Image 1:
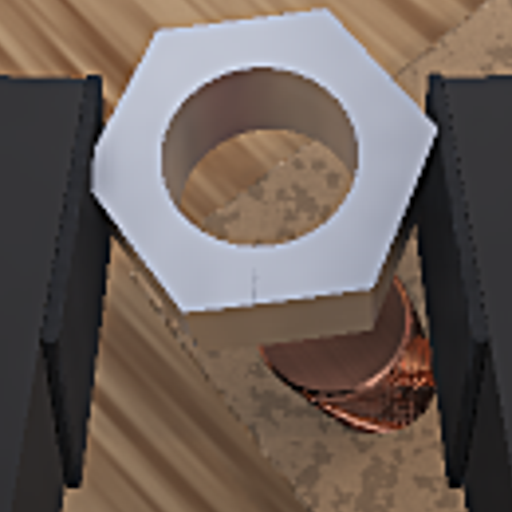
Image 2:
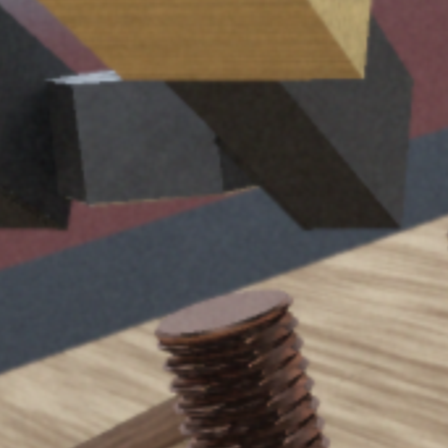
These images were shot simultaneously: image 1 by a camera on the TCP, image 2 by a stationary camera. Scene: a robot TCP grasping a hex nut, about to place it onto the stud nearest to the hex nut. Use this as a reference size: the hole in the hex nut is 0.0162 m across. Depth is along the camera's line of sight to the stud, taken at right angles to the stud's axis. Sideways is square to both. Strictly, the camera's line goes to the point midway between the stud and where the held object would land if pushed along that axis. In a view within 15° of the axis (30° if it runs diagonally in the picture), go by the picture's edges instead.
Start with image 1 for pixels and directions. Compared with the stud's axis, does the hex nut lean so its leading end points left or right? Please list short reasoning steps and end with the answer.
Leading end at [269, 210]
10 mm back along its center line: [261, 170]
If it were straight, that would be at [249, 181]
The difference has a component of 12.7 px right
At about 11.79 px/mm, that's 12.7 / 11.79 = 1.1 mm
Its tail end leans asin(1.1 / 10) = 6° that way, so its leading end points left
Answer: Left
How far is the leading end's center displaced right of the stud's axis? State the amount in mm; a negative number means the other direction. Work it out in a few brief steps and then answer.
Leading end at [269, 210], stud at [331, 320]
Gap along the axis ≈ 13.6 mm
Pushed straight on, it lands at [291, 241]
Its miss has a component of 37.9 px left
Scale that way ≈ 10.13 px/mm
Offset = 37.9 / 10.13 = 3.7 mm
Answer: -3.7
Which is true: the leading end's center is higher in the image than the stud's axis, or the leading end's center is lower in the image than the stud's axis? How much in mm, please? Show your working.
Leading end at [269, 210], stud at [331, 320]
Gap along the axis ≈ 13.6 mm
Pushed straight on, it lands at [291, 241]
Its miss has a component of 80.4 px up in the image
Scale that way ≈ 9.66 px/mm
Offset = 80.4 / 9.66 = 8.3 mm
Answer: 8.3 mm higher
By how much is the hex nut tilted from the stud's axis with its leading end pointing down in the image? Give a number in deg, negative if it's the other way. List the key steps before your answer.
Leading end at [269, 210]
10 mm back along its center line: [261, 170]
If it were straight, that would be at [249, 181]
The difference has a component of 11.0 px up in the image
At about 11.22 px/mm, that's 11.0 / 11.22 = 1.0 mm
Its tail end leans asin(1.0 / 10) = 6° that way, so its leading end points down in the image
Answer: +6
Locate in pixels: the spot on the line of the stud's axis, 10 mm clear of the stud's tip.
[317, 303]
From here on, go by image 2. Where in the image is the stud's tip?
[222, 310]
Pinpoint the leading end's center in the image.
[185, 185]
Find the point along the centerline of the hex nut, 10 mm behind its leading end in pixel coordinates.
[175, 100]
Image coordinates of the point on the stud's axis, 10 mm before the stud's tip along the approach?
[199, 227]
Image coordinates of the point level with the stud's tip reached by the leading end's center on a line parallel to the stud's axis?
[215, 293]
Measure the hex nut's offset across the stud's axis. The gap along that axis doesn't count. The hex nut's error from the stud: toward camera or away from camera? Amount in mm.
Away from camera, 9.1 mm.
